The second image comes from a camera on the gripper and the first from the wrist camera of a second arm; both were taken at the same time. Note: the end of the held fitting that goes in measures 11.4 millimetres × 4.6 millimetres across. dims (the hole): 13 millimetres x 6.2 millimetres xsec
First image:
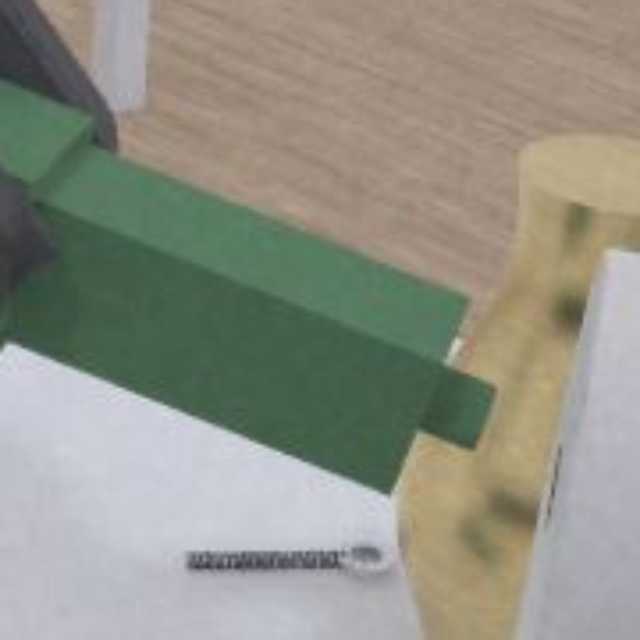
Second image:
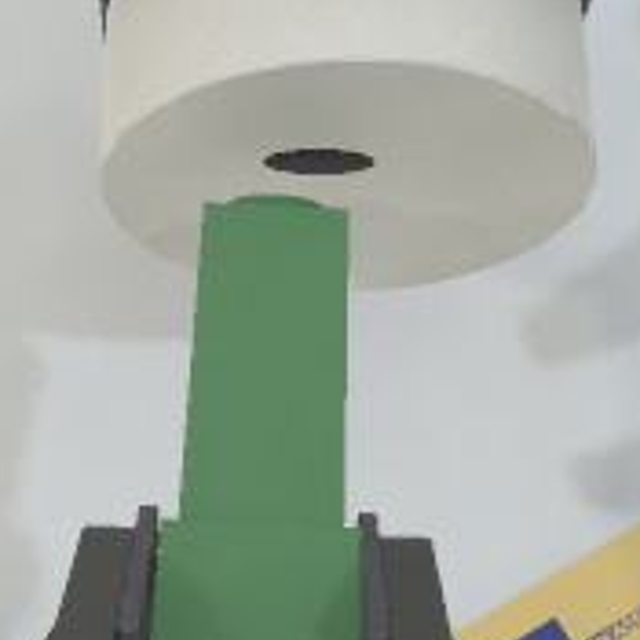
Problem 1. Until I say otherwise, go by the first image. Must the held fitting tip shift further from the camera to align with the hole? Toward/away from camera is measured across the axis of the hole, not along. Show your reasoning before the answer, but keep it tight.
The first image: tip at [486, 419], hole at [554, 485]
The second image: tip at [276, 206], hole at [319, 162]
Let g be the gap along the axis, d the offset away from the first image's camera, and s the offset downward in the first image
s ≈ -4.9 mm
In the first image it looks 7.5 mm out along the axis: 1.0 g + 0.03 d = 7.5
In the second image it looks -4.9 mm across the axis (right is positive): -0.92 d + 0.4 s = -4.9
Solving: g = 7.4 mm, d = 3.2 mm
So: No
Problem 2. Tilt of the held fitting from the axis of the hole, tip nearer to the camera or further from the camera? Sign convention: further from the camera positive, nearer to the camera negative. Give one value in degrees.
3
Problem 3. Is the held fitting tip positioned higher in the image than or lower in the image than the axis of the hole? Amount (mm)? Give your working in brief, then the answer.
Tip at [486, 419], hole at [554, 485]
Gap along the axis ≈ 7.4 mm
Pushed straight in, it lands at [563, 432]
Its miss has a component of 53.8 px toward the top of the picture
Scale that way ≈ 10.96 px/mm
Offset = 53.8 / 10.96 = 4.9 mm
So: 4.9 mm higher
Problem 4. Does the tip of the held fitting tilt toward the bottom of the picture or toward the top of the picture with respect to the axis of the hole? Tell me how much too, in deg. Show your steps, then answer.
Tip at [486, 419]
30 mm back along its center line: [191, 299]
If it were straight, that would be at [176, 363]
The difference has a component of 65.3 px toward the top of the picture
At about 10.84 px/mm, that's 65.3 / 10.84 = 6.0 mm
Its back end leans asin(6.0 / 30) = 12° that way, so its tip points toward the bottom of the picture
So: 12 deg down
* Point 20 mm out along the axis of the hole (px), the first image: [342, 447]
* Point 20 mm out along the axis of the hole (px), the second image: [322, 319]
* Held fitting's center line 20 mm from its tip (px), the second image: [269, 353]
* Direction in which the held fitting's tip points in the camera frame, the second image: [0.03, -0.80, 0.60]
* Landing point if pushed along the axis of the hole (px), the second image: [276, 149]
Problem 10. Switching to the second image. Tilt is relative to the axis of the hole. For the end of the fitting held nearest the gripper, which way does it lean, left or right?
left
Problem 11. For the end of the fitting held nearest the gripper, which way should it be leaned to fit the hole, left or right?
right
